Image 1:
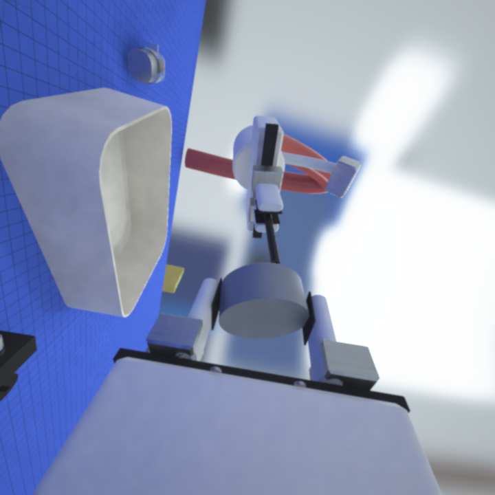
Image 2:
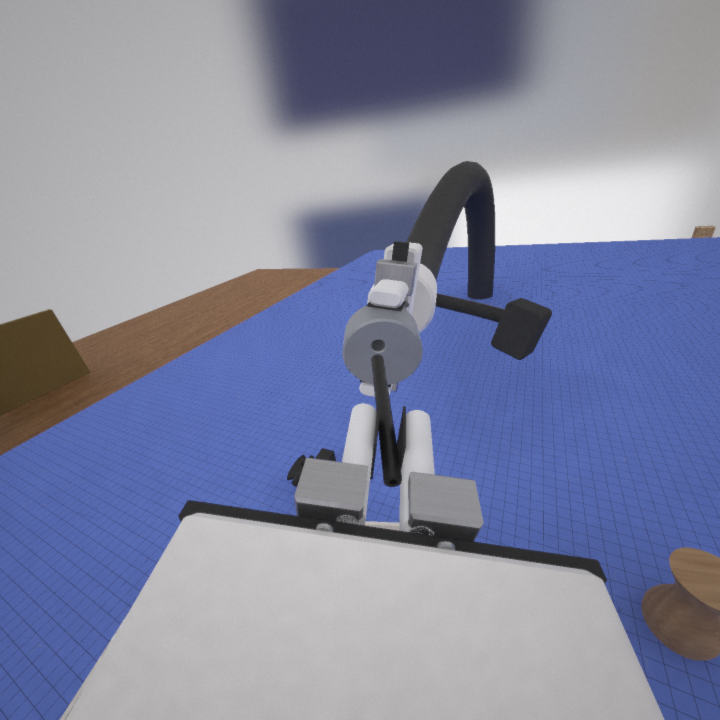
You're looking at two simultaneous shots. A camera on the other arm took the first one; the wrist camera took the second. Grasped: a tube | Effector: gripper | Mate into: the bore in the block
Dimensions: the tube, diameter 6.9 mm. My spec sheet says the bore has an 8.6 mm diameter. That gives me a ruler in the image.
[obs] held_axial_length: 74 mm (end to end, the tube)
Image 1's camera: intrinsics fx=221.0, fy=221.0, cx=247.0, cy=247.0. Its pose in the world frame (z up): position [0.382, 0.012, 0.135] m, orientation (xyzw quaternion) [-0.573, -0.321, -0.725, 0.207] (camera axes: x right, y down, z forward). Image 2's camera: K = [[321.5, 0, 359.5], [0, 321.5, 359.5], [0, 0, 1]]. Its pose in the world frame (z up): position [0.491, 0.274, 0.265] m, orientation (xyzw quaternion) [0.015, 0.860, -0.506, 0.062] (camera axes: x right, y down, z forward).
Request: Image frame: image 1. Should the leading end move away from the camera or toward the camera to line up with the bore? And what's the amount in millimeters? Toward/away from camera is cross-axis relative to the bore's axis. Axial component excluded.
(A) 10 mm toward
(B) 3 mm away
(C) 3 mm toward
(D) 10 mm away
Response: C

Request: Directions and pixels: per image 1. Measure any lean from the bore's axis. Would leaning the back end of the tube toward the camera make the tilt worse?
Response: Yes

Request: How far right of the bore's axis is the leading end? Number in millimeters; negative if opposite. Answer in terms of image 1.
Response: 6
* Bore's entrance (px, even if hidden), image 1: (270, 289)
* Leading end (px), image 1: (275, 262)
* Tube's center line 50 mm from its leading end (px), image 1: (267, 216)
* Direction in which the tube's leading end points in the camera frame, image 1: [0.06, 0.77, -0.64]
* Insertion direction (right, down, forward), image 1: [0.03, 0.73, -0.68]
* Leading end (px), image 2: (377, 359)
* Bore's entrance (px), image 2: (378, 346)
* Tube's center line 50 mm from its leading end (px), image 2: (386, 430)
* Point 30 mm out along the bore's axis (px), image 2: (379, 375)
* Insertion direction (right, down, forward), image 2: [0.02, -0.57, 0.82]
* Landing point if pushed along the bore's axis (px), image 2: (376, 336)
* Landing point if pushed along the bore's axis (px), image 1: (279, 290)

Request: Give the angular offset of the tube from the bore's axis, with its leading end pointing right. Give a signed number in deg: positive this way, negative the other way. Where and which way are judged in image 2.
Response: -3

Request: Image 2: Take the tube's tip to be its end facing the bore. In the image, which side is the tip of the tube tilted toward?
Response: Left
